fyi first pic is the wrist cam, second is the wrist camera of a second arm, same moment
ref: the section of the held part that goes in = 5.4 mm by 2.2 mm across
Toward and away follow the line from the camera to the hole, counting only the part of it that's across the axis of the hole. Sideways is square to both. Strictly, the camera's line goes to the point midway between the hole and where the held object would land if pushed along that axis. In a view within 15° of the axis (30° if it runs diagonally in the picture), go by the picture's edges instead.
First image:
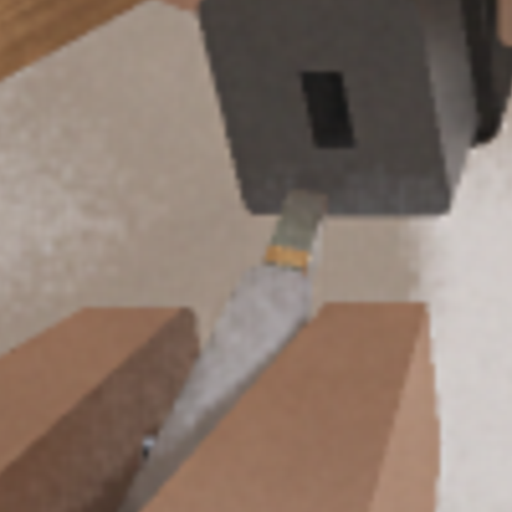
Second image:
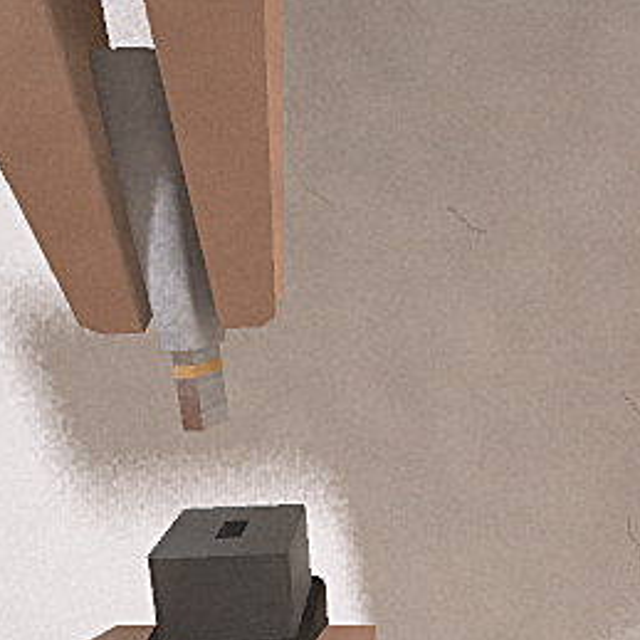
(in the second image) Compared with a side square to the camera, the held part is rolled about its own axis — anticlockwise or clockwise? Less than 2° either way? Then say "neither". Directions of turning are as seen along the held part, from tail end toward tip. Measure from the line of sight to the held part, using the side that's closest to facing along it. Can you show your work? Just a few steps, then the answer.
Across its tip, its midline runs from (197, 424) to (217, 424)
Square to the camera, that would run from (195, 426) to (218, 423)
So it's rolled about 29° clockwise
=> clockwise

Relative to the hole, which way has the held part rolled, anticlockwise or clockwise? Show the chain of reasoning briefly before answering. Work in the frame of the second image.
Across its tip, its midline runs from (197, 424) to (217, 424)
Matched to the hole, that would run from (195, 425) to (218, 424)
So it's rolled about 16° clockwise
=> clockwise

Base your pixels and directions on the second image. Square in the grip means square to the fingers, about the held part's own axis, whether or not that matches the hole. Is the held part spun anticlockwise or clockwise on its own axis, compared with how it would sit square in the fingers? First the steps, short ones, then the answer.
Across its tip, its midline runs from (197, 424) to (217, 424)
Square in the fingers, that would run from (195, 425) to (218, 424)
So it's rolled about 16° clockwise
=> clockwise
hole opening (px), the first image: (328, 111)
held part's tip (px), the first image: (305, 226)
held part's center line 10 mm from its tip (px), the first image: (262, 345)
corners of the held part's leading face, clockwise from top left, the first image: (291, 185), (330, 193), (318, 265), (280, 257)
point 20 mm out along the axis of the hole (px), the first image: (235, 332)
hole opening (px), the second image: (232, 529)
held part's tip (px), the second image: (207, 424)
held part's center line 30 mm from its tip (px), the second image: (158, 100)
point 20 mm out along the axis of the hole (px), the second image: (211, 334)
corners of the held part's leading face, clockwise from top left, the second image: (183, 431), (209, 419), (229, 419), (204, 431)
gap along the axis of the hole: 11.0 mm
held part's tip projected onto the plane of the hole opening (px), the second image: (218, 529)
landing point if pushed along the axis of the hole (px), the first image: (351, 112)
